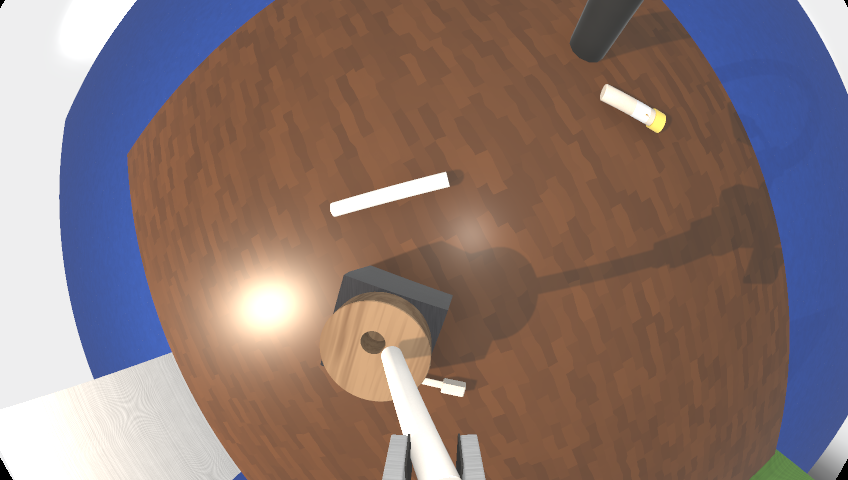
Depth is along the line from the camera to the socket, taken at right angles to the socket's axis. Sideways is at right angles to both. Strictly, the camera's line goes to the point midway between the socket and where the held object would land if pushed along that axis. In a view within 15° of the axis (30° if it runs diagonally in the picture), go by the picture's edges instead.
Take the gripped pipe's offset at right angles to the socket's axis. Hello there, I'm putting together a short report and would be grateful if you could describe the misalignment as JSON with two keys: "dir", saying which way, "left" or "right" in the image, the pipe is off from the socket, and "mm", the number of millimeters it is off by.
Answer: {"dir": "right", "mm": 15.5}
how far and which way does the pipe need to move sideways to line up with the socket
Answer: 15.5 mm left
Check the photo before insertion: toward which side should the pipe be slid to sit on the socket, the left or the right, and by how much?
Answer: The left, 15.5 mm
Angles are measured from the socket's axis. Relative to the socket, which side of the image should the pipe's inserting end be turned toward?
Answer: Right
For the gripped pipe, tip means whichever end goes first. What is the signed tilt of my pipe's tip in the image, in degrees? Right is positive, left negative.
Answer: -15°
